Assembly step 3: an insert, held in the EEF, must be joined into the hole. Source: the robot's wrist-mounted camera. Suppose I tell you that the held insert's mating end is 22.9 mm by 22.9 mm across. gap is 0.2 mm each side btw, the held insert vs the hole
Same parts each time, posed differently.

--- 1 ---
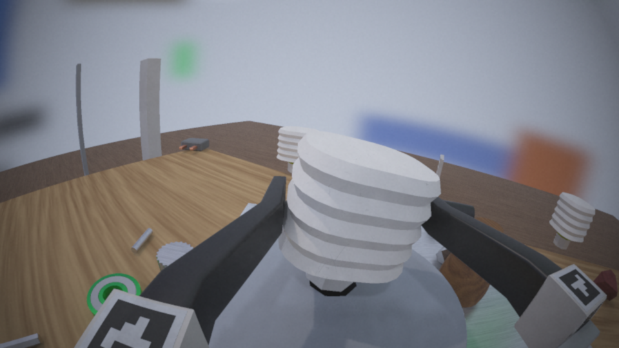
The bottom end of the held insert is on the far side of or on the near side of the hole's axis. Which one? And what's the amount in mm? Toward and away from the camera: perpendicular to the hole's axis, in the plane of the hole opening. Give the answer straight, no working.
3.7 mm to the near side

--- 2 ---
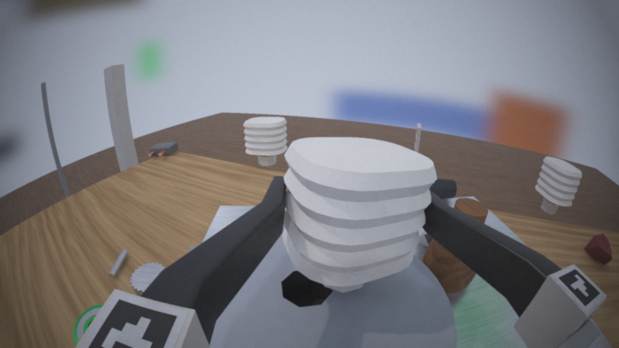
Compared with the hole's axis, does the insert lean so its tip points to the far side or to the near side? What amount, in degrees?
3.8° to the near side
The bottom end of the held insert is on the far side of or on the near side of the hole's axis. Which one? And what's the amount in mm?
5.5 mm to the far side

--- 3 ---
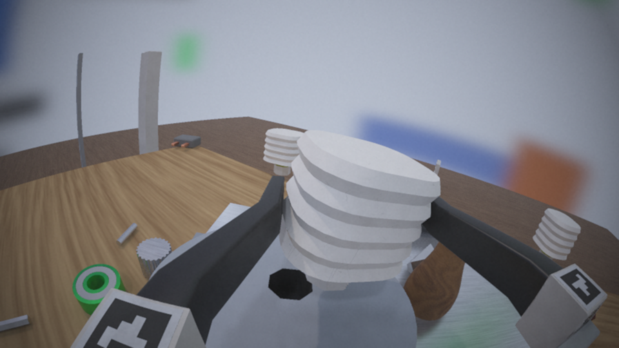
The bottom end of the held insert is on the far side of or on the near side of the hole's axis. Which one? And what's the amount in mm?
5.5 mm to the near side

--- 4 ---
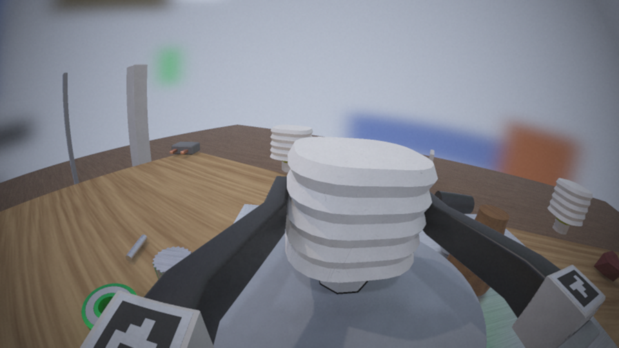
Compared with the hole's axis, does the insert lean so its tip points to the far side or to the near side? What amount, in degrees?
0.0°
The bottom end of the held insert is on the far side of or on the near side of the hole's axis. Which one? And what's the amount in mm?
0.0 mm

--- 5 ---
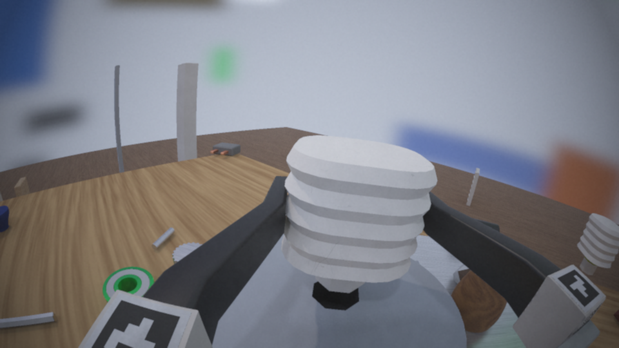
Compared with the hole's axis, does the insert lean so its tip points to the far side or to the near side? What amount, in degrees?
0.0°
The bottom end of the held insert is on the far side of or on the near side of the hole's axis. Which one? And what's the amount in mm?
0.0 mm

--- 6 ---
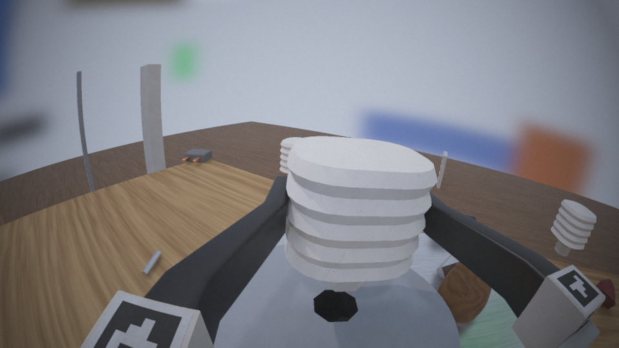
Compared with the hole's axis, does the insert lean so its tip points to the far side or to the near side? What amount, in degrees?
0.0°
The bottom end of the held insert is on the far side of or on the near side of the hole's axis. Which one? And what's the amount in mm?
0.0 mm

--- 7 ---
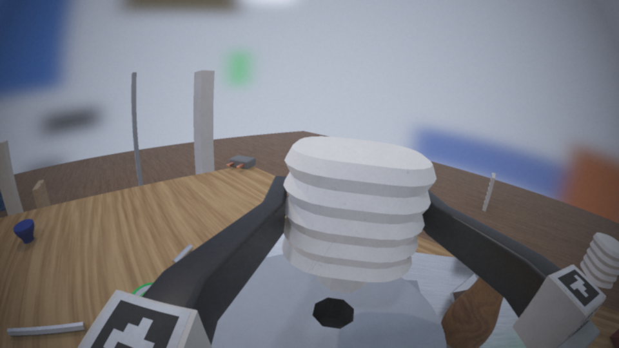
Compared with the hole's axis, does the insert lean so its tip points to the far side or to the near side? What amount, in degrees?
0.4° to the near side
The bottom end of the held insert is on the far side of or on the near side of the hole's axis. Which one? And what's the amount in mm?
6.0 mm to the near side

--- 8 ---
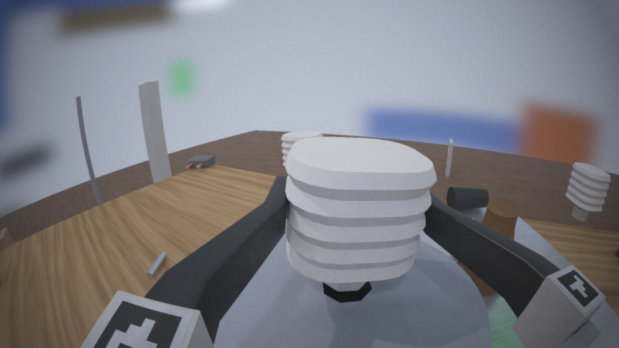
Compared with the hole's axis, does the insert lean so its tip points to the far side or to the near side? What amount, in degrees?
0.9° to the far side
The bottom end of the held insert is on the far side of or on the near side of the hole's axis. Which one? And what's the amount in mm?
1.2 mm to the far side
